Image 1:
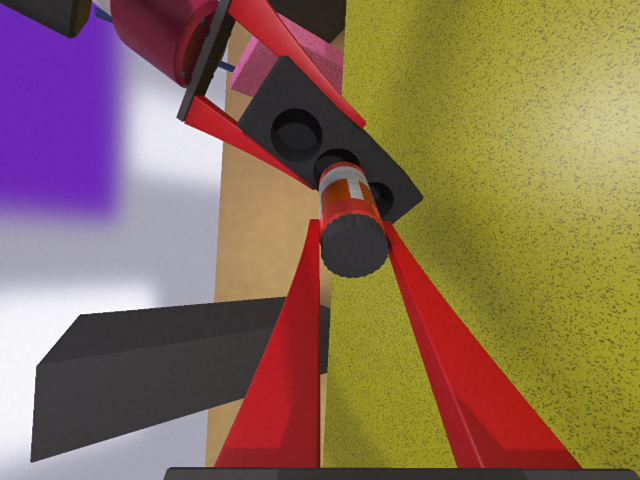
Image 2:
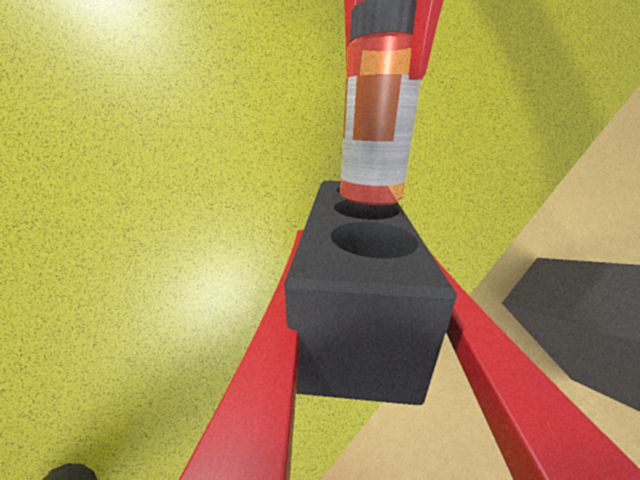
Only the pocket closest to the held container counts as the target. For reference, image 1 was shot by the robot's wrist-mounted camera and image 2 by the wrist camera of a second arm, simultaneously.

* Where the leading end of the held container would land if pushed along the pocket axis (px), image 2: (369, 204)

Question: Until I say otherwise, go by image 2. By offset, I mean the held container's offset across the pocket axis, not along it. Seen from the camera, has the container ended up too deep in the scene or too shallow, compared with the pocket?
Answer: Too deep

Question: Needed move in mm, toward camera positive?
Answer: 8.6 mm
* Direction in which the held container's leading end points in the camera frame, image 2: [-0.01, 0.90, 0.43]

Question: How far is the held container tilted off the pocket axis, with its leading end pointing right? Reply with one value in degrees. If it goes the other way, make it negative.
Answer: 0
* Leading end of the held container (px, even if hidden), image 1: (342, 183)

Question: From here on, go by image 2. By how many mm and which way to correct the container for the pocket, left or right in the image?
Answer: 1.9 mm left

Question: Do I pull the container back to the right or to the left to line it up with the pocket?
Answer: left
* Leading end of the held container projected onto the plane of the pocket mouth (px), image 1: (341, 181)
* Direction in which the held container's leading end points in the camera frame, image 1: [0.00, -0.59, 0.80]
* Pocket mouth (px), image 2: (366, 208)
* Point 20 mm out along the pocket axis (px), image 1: (338, 182)
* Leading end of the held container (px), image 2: (370, 196)
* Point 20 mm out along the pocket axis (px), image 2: (369, 174)
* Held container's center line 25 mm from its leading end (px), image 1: (344, 198)
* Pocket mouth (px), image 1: (337, 172)
